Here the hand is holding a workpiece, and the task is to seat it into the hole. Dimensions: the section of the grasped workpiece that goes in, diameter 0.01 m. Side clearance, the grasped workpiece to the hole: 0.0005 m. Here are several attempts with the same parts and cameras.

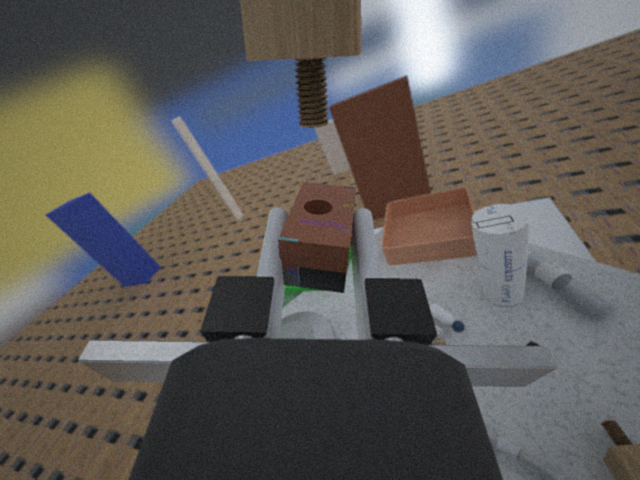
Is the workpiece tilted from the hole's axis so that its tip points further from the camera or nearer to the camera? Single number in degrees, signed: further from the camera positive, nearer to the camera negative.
-3
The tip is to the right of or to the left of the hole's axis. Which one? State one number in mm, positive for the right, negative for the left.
-2.2
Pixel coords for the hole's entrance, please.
(318, 206)
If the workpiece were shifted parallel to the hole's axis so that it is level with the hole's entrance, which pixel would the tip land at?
(312, 202)

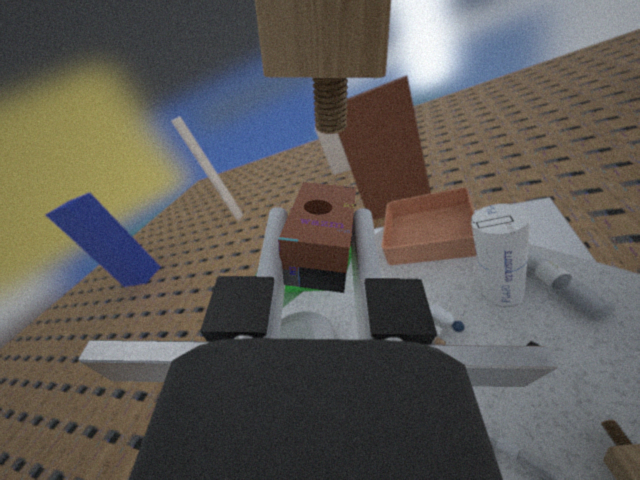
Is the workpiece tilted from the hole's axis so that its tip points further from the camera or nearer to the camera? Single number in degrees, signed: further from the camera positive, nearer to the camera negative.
10
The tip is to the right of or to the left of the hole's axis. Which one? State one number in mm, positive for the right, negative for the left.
3.1
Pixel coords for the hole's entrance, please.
(318, 206)
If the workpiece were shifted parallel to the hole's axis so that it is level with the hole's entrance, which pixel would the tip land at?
(326, 209)

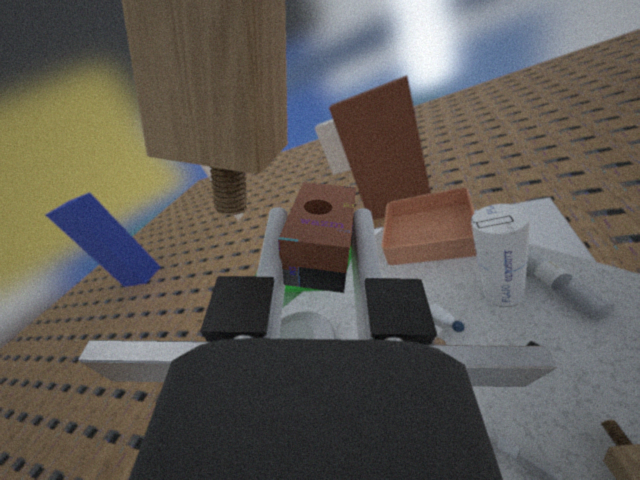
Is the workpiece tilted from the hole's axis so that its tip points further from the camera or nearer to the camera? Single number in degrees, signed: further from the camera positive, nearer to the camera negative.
-3
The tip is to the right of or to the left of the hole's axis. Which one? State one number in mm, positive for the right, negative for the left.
-29.5
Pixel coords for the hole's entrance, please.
(318, 206)
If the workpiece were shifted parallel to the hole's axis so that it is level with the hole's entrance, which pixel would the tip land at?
(235, 231)

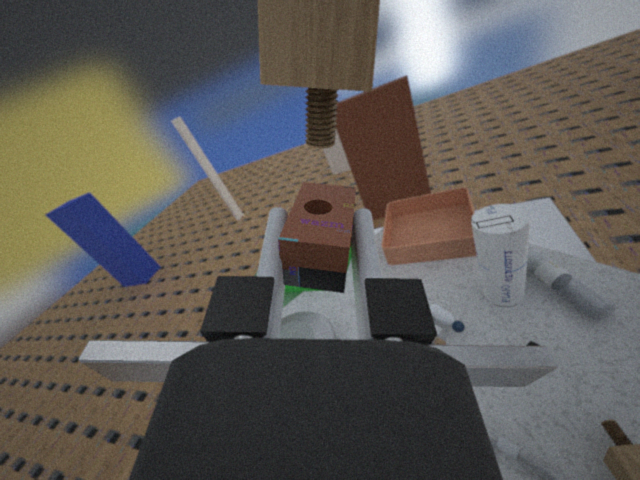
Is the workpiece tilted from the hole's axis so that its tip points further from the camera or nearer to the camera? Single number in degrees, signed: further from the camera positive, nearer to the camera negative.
0
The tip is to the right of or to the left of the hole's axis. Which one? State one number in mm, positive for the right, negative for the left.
0.0
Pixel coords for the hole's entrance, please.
(318, 206)
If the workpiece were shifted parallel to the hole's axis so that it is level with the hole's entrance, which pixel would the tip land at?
(318, 206)

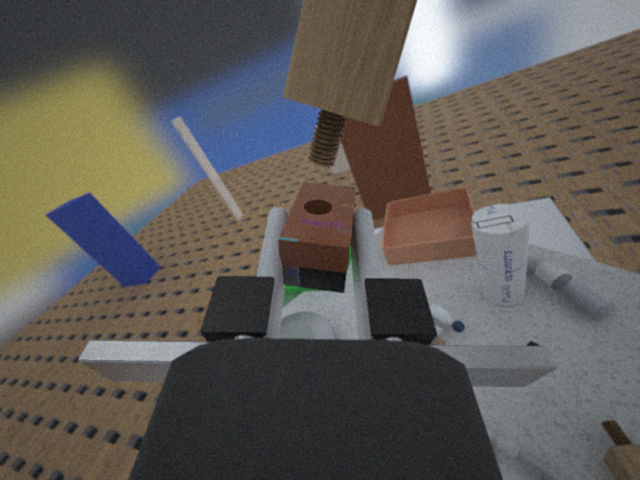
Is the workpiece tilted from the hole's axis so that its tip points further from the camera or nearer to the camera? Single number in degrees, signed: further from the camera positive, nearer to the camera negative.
-5
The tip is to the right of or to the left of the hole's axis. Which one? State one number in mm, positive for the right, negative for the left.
0.4
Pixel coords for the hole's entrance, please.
(318, 206)
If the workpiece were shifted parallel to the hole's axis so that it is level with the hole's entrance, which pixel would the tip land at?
(319, 202)

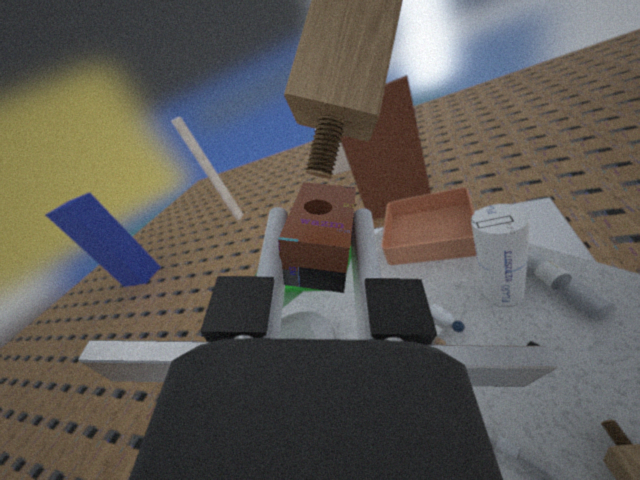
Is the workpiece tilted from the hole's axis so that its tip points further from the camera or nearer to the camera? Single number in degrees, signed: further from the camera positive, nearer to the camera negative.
-32
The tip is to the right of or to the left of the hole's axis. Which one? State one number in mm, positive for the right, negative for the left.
-0.3
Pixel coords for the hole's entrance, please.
(318, 206)
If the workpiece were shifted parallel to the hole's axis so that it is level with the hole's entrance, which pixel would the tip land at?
(317, 210)

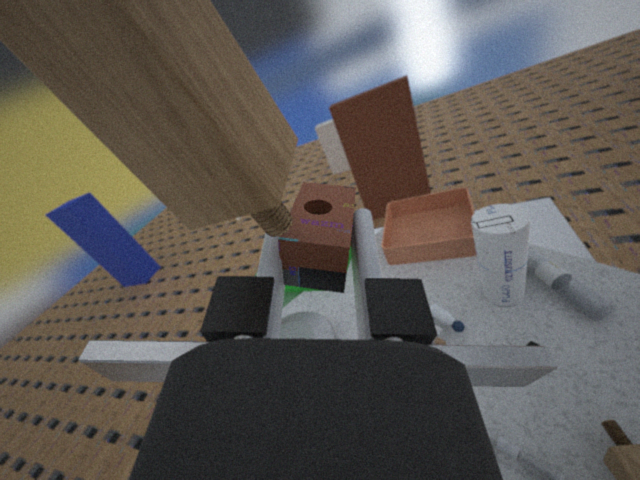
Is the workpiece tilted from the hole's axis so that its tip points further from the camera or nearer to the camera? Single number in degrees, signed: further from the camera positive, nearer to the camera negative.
9
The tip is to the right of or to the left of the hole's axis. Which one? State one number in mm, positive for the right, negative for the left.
-13.2
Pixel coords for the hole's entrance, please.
(318, 206)
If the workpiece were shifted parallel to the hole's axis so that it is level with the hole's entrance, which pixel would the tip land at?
(280, 236)

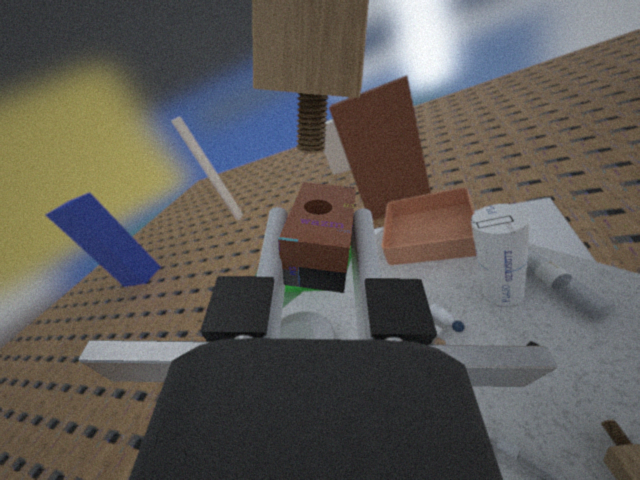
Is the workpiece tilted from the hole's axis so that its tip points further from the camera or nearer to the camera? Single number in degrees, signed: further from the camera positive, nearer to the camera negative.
-3
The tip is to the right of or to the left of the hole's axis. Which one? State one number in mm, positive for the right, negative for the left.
-3.1
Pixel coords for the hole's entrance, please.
(318, 206)
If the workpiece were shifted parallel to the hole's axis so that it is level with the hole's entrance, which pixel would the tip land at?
(310, 203)
